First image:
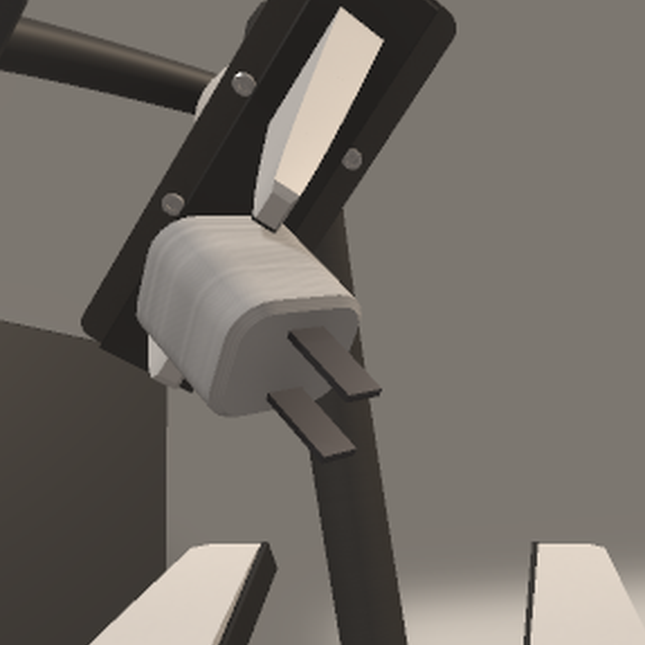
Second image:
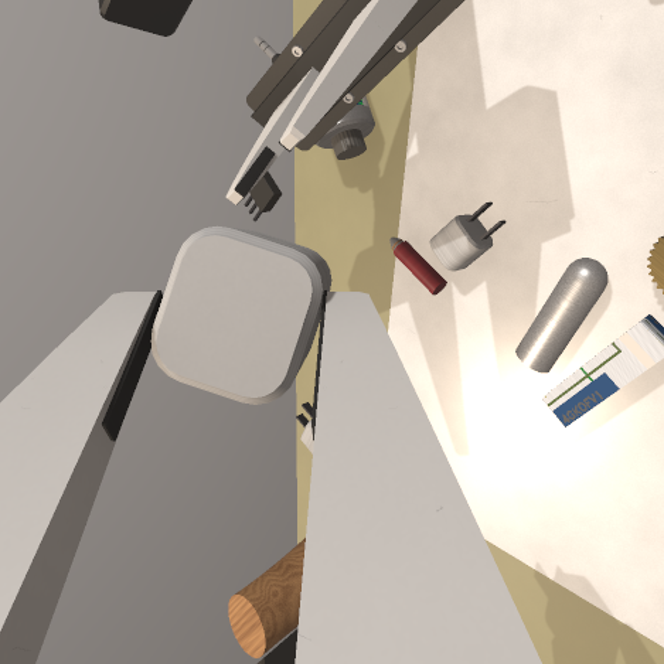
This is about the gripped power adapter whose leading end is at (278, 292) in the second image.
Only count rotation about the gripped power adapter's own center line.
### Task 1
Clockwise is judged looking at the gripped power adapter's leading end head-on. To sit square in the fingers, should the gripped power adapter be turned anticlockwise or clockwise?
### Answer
Clockwise
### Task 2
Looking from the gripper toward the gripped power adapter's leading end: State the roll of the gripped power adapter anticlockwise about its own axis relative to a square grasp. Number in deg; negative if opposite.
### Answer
-18
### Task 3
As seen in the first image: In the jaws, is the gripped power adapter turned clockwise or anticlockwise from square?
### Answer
Anticlockwise
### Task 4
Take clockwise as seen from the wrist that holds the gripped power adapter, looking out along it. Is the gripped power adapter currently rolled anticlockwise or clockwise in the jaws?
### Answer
Clockwise
